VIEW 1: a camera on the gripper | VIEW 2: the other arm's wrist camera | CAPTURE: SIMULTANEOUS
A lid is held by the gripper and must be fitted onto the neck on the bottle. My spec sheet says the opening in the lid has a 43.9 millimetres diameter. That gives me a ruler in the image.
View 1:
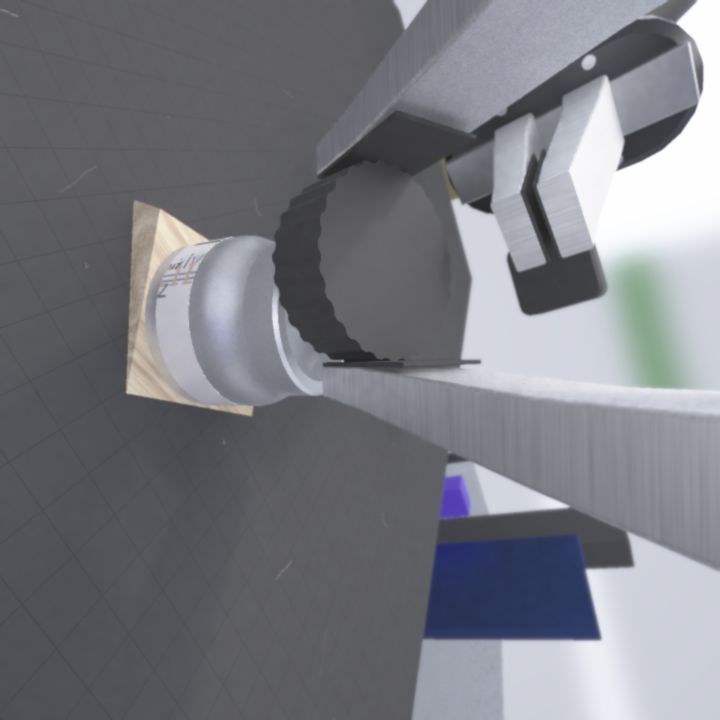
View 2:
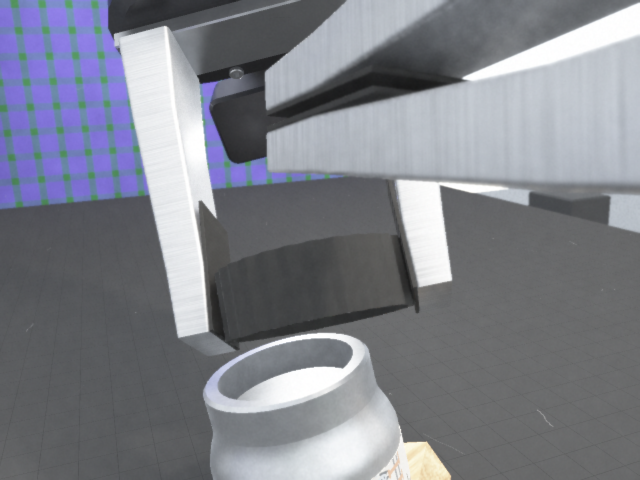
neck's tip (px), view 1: (320, 317)
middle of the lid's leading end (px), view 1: (347, 273)
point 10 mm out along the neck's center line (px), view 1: (353, 315)
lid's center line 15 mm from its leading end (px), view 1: (389, 264)
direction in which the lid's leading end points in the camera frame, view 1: [-0.70, 0.01, 0.71]
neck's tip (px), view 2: (285, 366)
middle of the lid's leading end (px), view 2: (321, 324)
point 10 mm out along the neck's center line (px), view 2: (275, 329)
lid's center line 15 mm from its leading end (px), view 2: (309, 265)
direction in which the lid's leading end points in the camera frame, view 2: [0.20, 0.96, -0.19]
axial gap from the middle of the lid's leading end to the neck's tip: 9 mm
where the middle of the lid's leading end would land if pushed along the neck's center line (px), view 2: (329, 356)
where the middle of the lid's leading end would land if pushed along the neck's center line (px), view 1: (318, 276)

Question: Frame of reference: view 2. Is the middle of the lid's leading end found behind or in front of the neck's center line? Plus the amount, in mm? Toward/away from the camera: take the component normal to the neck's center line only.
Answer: in front, 2 mm

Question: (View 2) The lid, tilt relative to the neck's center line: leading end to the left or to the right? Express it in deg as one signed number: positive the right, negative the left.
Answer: -3

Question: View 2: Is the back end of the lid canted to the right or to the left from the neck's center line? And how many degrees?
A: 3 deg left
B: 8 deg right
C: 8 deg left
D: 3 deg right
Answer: D

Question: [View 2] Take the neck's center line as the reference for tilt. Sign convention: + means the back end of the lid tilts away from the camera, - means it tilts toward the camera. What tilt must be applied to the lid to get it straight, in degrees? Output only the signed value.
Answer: -21

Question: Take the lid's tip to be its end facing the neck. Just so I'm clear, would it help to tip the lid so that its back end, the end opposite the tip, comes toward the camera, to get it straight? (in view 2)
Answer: Yes

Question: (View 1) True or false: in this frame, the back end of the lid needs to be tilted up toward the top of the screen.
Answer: False

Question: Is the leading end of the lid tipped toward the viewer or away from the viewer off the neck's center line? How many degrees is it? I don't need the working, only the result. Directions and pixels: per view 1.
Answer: away, 21 deg
